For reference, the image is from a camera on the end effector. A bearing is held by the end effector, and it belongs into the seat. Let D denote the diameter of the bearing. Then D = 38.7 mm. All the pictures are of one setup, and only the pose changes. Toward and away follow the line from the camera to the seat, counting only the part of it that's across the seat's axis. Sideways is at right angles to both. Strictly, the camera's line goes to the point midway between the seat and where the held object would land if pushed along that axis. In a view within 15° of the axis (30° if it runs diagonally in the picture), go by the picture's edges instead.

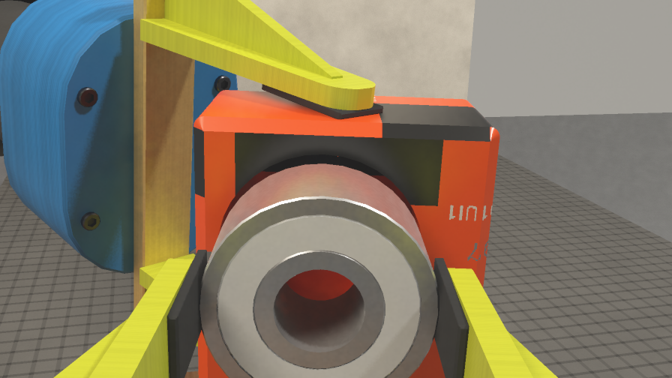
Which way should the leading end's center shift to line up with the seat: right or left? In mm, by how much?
Left, 0.1 mm

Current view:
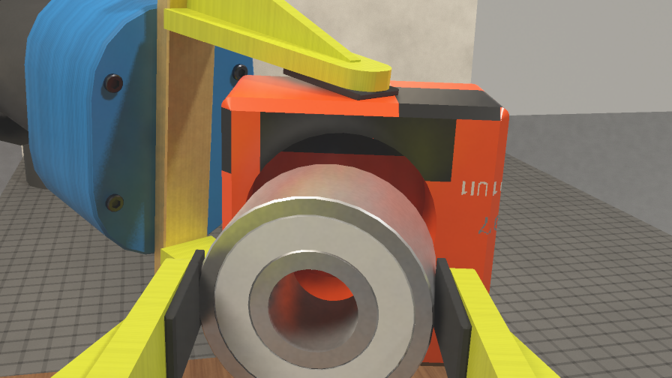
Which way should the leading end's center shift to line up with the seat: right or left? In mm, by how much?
Right, 1.8 mm

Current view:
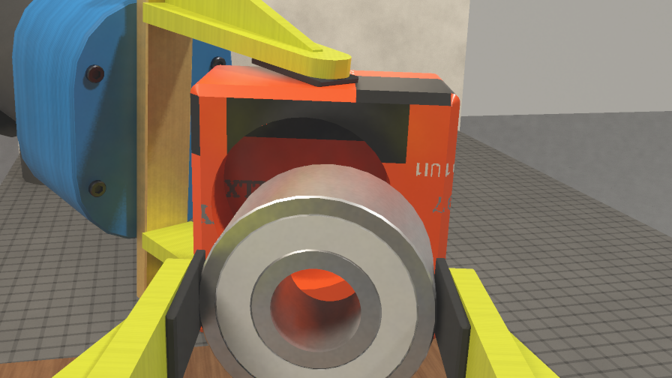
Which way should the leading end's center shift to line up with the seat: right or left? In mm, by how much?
Left, 5.9 mm

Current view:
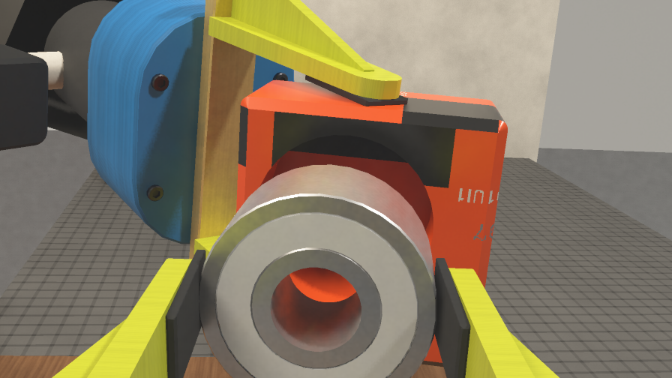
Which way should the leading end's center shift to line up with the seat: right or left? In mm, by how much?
Right, 0.1 mm

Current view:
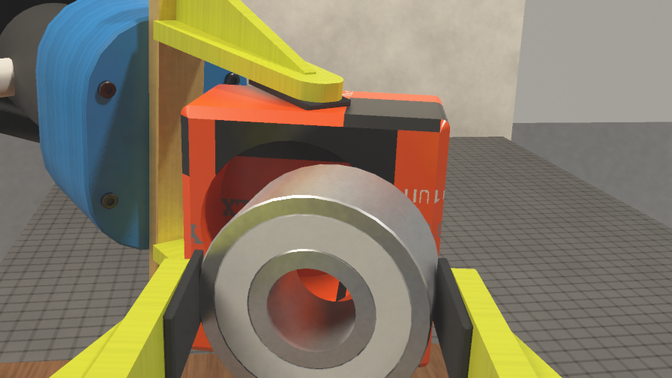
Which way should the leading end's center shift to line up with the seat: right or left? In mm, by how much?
Left, 10.5 mm

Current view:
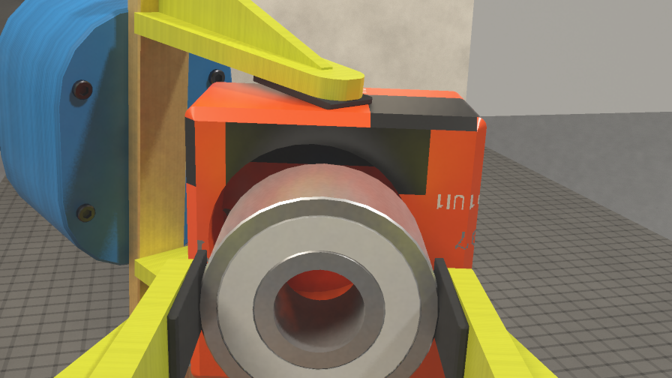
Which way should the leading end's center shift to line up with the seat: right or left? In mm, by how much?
Left, 2.3 mm

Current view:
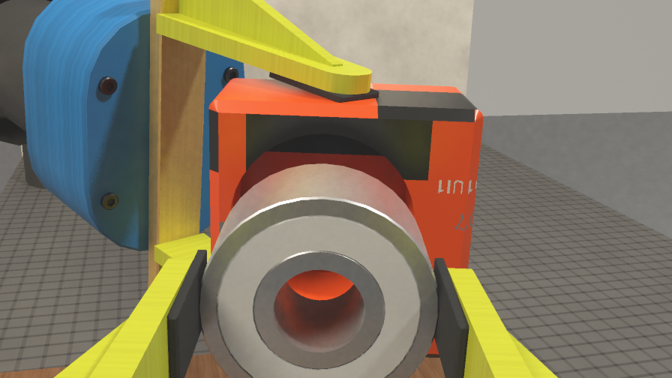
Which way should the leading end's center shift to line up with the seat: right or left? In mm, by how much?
0.0 mm

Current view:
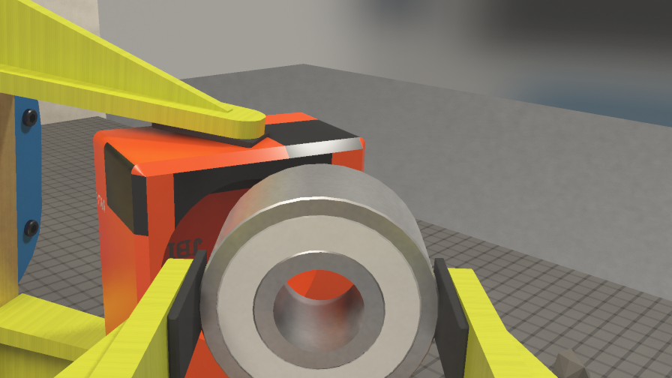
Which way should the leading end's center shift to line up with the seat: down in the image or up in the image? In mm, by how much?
Down, 9.2 mm
